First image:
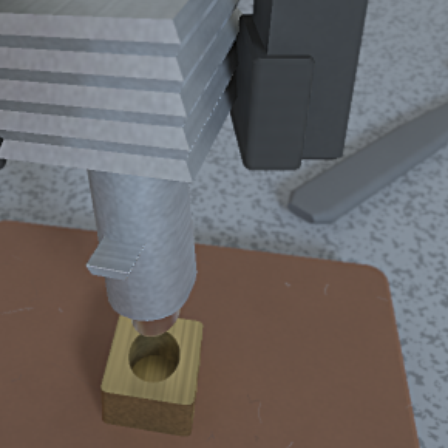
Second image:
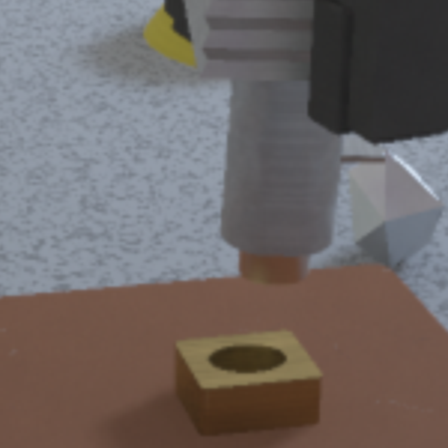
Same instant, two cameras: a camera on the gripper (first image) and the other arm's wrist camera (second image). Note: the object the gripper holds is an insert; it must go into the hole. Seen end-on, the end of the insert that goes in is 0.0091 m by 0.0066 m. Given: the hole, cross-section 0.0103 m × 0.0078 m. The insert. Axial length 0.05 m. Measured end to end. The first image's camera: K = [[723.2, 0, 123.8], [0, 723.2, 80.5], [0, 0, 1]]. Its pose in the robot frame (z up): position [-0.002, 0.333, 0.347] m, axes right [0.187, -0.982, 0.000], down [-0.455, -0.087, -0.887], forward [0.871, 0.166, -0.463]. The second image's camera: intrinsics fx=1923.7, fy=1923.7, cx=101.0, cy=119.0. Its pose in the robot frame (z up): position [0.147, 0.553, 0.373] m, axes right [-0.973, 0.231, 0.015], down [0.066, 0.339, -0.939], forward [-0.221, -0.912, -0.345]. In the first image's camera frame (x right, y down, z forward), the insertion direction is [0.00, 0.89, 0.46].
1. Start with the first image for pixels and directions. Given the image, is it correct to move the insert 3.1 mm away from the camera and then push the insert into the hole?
Not yet. Tilt the insert's top 7° right, pivoting on its tip. Twist it 11° counterclockwise, as seen from its top. Then make that move, and push it straight in.

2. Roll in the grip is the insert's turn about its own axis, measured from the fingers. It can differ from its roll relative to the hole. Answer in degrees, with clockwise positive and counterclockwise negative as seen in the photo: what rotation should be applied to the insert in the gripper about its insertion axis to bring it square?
-22°

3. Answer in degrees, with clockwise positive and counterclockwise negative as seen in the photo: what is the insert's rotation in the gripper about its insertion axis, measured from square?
+22°

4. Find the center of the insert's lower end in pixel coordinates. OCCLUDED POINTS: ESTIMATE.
[156, 313]

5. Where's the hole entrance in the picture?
[154, 354]

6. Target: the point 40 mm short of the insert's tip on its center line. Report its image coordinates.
[123, 57]

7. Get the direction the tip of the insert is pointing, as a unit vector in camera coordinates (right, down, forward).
[0.12, 0.89, 0.44]

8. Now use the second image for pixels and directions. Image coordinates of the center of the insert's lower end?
[272, 272]

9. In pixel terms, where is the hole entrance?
[247, 358]

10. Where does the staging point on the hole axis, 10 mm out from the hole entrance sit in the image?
[250, 287]

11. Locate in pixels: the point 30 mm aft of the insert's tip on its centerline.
[293, 58]

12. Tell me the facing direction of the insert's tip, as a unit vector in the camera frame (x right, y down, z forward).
[-0.04, 0.89, 0.45]

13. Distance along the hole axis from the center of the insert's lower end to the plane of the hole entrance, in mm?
11.5 mm

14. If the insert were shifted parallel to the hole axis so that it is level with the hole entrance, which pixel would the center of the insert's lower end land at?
[268, 354]

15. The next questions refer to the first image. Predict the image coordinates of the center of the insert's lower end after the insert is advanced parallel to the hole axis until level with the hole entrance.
[154, 371]

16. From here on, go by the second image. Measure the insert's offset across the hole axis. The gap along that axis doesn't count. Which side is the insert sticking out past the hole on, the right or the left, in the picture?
right

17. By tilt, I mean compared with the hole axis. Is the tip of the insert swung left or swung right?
It's swung left.

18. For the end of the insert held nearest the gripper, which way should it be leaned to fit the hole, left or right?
left
